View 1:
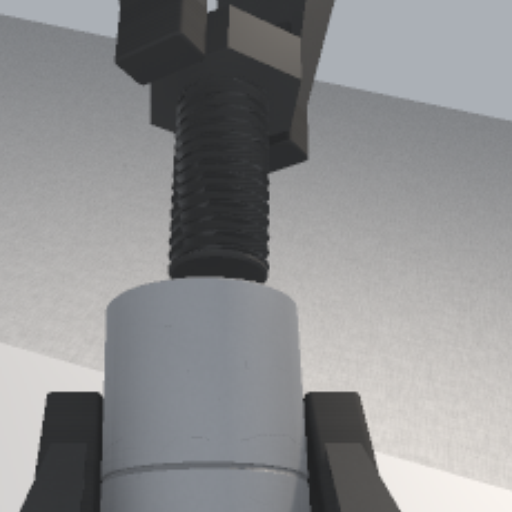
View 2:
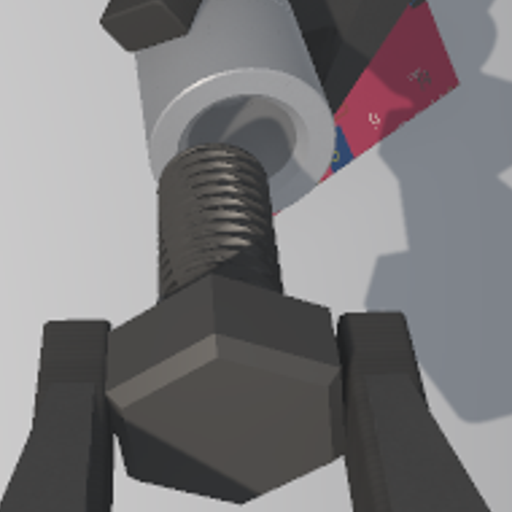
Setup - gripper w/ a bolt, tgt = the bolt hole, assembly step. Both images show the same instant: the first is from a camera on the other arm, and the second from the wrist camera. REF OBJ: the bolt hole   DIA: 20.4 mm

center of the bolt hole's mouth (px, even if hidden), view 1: [201, 311]
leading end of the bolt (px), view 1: [218, 277]
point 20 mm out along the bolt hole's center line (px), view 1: [199, 212]
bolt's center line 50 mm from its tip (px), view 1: [223, 71]
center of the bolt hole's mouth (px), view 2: [243, 150]
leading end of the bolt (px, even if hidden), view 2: [213, 185]
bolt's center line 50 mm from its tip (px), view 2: [228, 409]
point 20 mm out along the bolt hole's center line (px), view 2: [261, 220]
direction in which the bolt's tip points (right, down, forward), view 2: [-0.03, -0.60, 0.80]
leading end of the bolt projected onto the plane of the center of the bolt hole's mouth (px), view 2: [206, 154]
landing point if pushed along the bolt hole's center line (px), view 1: [219, 321]
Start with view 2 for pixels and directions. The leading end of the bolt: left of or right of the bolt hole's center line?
left
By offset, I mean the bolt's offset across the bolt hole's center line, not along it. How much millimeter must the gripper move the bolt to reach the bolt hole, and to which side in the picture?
6.7 mm to the right
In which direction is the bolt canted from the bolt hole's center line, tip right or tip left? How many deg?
right, 5°
